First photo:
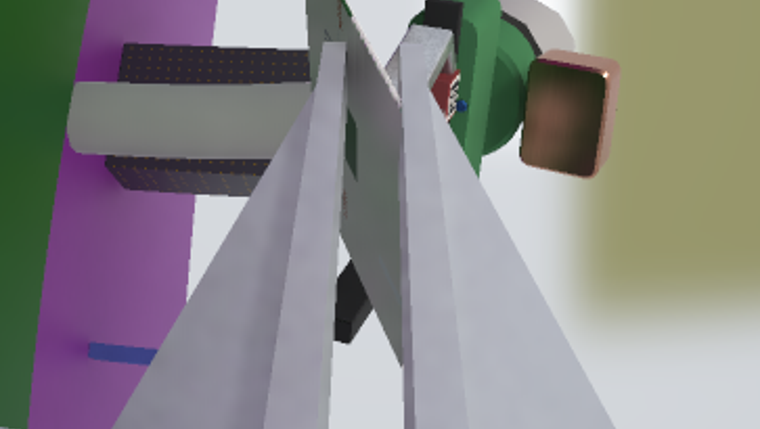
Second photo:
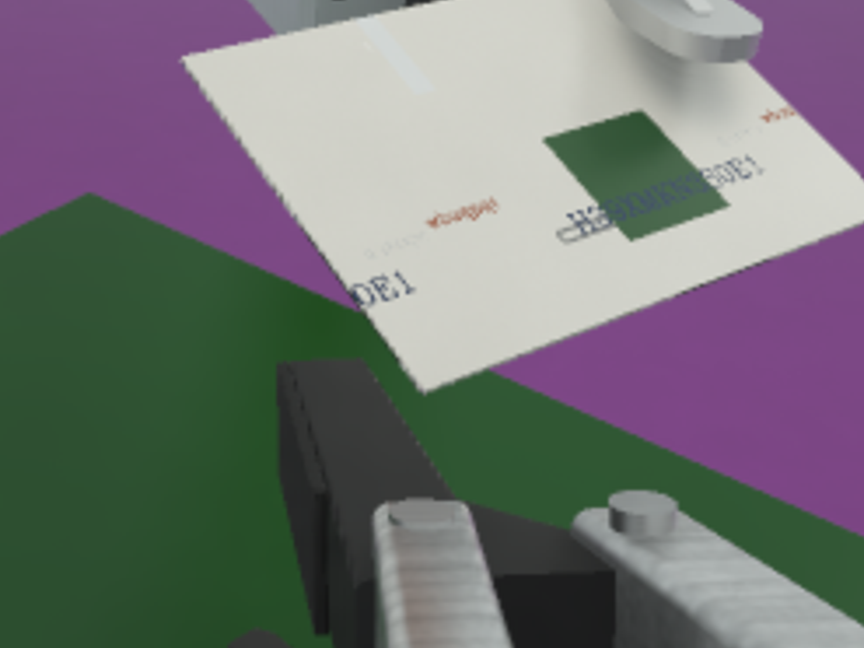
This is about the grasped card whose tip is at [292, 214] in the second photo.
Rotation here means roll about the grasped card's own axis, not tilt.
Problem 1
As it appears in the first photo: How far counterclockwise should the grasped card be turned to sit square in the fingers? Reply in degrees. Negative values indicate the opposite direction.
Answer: -23
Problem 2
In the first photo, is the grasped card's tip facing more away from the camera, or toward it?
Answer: away
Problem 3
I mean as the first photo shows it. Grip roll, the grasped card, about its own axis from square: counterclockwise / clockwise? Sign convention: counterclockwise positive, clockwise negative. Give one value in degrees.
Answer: 23
